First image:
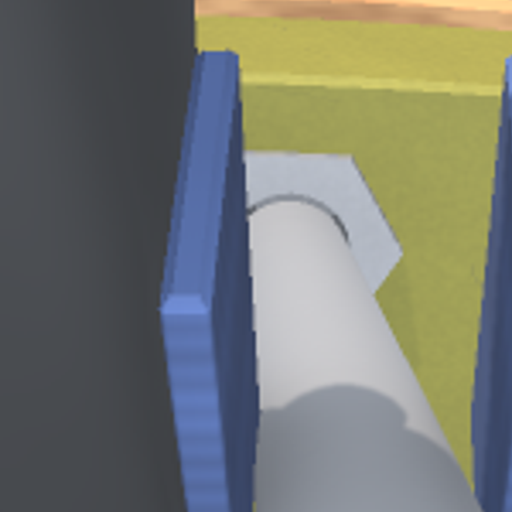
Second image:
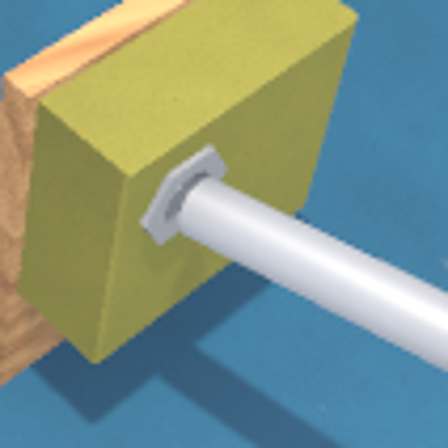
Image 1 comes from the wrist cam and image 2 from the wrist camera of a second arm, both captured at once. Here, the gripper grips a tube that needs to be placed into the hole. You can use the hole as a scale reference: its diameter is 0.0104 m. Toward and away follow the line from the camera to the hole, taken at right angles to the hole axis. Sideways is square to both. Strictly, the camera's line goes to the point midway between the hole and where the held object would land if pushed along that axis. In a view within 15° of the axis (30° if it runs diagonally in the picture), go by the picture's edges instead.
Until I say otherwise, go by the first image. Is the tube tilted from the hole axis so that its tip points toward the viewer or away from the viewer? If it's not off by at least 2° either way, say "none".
Away
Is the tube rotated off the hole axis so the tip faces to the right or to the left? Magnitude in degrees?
5° left
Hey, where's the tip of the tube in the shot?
(288, 259)
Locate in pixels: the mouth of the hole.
(289, 249)
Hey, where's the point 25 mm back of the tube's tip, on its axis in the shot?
(309, 329)
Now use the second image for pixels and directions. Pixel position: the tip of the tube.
(198, 206)
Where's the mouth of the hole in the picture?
(187, 197)
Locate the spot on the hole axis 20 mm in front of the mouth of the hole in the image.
(280, 274)
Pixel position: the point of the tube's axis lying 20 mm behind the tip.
(302, 259)
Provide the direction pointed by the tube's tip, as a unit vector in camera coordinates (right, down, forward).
[-0.73, -0.32, 0.60]
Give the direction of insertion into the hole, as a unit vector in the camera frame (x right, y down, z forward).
[-0.67, -0.53, 0.53]
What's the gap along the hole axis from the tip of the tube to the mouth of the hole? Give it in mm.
2.5 mm
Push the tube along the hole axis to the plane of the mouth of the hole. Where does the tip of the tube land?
(187, 197)
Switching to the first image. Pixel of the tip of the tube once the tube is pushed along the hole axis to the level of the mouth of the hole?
(289, 248)
